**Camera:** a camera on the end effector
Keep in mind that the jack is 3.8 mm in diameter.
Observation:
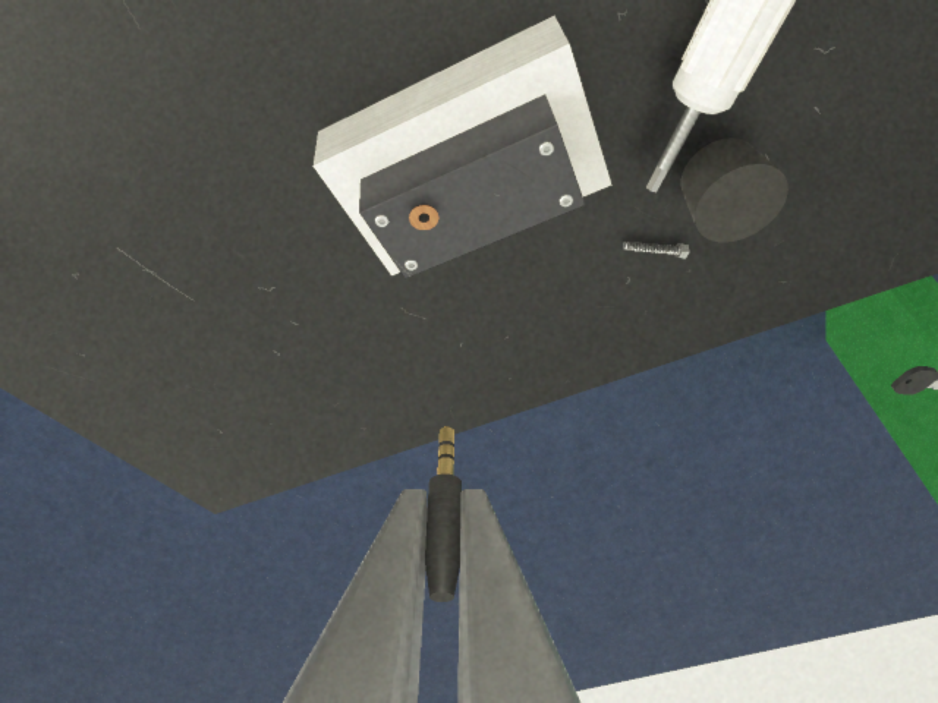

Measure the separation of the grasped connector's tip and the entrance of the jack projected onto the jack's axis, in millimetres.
86.2 mm
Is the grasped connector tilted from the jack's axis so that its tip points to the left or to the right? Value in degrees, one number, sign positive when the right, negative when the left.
5
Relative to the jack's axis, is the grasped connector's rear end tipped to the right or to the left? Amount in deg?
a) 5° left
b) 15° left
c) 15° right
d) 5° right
a
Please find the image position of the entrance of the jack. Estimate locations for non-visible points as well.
(424,217)
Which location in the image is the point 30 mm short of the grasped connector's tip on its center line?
(443,553)
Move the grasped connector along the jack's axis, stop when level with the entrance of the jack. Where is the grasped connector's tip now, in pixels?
(428,212)
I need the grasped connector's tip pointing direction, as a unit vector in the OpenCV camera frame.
[0.00, -0.72, 0.70]
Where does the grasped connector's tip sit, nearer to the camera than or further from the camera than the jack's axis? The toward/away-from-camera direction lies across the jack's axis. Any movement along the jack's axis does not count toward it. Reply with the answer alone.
nearer
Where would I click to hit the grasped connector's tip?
(447,430)
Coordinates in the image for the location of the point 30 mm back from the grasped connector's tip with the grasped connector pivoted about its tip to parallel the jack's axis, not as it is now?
(457,555)
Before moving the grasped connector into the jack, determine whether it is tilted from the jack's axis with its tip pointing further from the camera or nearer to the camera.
further
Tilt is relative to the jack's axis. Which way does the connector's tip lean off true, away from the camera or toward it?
Away
